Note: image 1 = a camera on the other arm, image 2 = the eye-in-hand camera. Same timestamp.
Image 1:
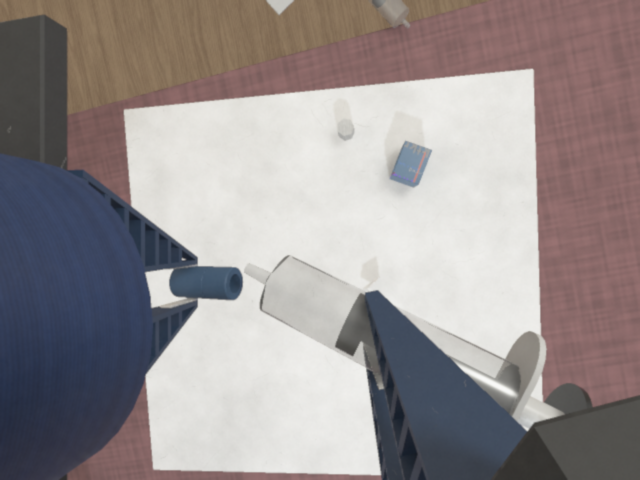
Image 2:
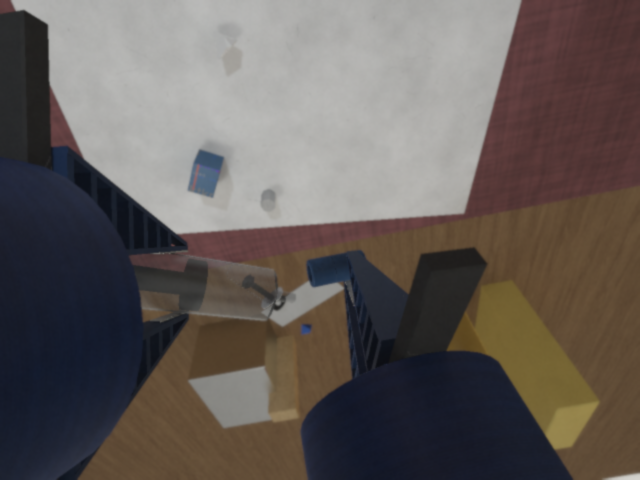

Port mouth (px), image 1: x=235, y=283
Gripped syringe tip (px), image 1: x=247, y=267
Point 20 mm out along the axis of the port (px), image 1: x=286, y=285
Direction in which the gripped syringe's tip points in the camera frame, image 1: [-0.88, -0.41, 0.24]
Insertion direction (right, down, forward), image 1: [-0.95, 0.00, 0.32]
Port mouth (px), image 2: x=309, y=273
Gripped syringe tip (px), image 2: x=294, y=298
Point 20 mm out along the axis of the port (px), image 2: x=262, y=283
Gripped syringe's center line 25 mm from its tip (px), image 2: x=235, y=290
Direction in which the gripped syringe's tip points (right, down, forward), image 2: [0.87, 0.19, 0.45]
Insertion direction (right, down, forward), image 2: [0.95, -0.17, 0.24]
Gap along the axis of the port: 8.3 mm
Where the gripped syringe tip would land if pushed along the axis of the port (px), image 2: x=313, y=293
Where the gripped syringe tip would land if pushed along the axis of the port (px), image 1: x=225, y=267

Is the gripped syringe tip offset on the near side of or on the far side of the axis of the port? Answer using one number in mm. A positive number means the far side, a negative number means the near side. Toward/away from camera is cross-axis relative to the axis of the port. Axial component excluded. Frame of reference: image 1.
-6.5

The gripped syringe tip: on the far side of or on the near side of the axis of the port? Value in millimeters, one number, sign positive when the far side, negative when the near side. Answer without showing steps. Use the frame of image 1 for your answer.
-6.5

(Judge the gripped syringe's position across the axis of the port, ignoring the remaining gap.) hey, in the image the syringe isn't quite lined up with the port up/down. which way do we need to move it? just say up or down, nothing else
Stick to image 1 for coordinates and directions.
down

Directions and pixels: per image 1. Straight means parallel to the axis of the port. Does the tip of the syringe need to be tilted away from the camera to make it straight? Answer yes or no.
yes

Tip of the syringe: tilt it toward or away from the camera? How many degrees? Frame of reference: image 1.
Away, 7°

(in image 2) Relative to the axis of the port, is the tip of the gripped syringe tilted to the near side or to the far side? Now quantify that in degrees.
16 degrees to the far side

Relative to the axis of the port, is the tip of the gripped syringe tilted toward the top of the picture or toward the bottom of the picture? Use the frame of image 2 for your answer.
Down

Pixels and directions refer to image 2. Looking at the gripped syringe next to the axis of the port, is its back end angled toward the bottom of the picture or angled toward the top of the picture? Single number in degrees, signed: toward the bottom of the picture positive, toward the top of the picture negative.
-18
